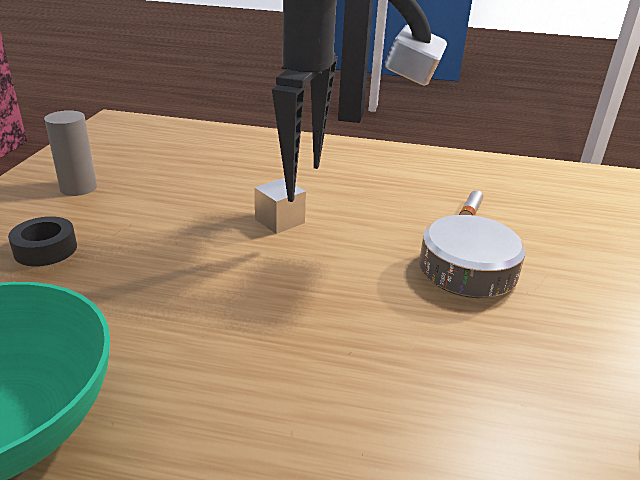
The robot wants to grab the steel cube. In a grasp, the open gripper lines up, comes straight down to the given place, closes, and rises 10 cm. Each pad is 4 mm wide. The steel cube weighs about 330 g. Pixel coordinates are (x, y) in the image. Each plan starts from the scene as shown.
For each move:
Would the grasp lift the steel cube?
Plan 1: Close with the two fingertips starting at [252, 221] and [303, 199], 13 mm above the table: Yes
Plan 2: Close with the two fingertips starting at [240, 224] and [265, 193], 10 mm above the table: No
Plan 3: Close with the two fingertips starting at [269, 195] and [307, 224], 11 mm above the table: Yes
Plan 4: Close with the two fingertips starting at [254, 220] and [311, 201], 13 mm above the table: Yes
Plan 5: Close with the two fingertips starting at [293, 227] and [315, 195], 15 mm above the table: No
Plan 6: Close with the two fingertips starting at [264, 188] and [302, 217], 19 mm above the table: Yes
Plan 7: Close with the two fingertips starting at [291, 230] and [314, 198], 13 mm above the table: No
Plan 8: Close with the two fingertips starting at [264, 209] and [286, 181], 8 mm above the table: No
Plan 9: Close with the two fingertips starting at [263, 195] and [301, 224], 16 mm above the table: Yes
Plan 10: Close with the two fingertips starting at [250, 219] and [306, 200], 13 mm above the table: Yes
